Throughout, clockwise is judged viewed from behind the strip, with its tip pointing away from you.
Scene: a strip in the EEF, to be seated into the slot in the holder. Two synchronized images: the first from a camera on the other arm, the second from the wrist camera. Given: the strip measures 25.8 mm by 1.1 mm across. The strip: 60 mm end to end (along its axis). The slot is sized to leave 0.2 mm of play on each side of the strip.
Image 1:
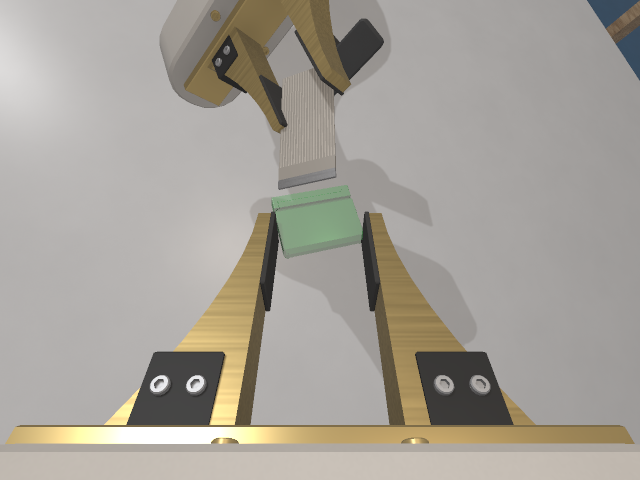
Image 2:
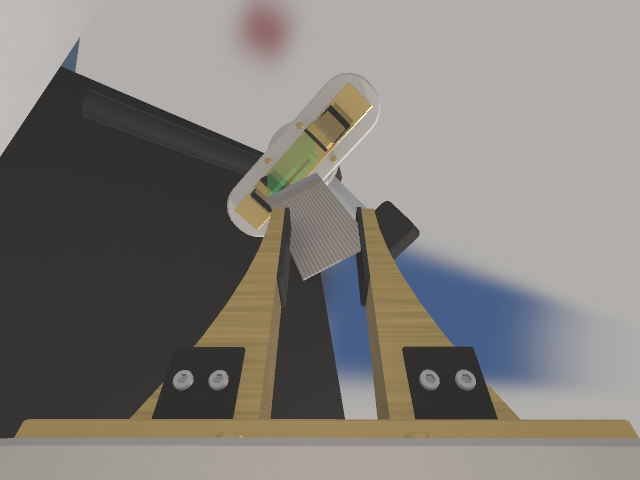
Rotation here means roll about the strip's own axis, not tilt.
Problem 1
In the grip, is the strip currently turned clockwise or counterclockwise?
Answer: counterclockwise

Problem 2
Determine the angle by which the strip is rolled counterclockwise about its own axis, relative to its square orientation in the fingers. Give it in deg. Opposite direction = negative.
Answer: 19.8
